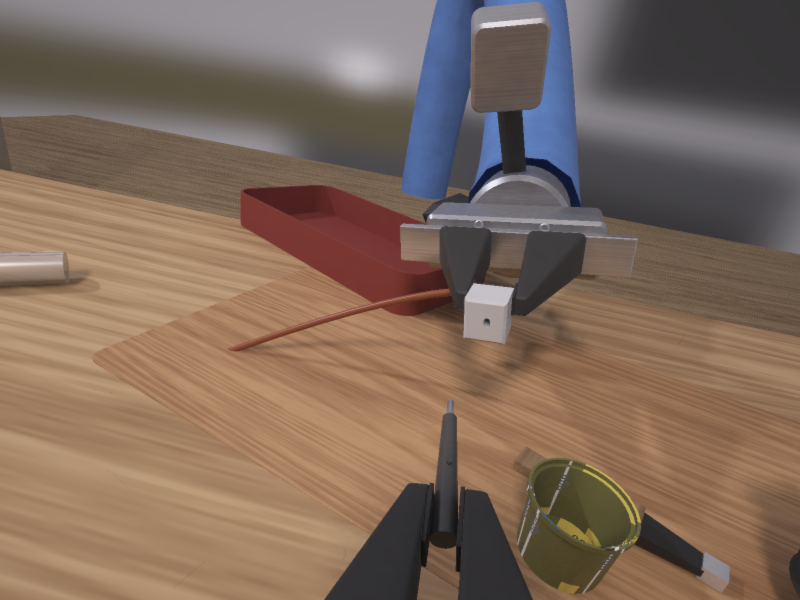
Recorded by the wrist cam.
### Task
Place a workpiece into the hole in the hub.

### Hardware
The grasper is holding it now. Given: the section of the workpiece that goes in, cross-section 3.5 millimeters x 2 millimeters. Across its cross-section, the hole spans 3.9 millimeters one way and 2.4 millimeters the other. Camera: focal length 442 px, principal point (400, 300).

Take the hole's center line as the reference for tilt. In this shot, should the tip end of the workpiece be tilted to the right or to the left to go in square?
It should be tilted to the right.
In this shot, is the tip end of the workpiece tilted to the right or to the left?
It's tilted to the left.
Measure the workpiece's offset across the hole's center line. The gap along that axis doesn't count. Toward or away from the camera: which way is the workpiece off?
Away from the camera
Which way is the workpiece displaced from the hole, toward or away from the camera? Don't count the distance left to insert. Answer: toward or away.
away
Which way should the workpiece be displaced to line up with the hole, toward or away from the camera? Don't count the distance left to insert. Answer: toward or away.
toward
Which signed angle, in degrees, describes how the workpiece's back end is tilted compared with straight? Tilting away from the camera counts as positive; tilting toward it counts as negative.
+5°
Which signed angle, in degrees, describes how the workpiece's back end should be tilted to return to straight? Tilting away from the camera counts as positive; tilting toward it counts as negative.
-5°
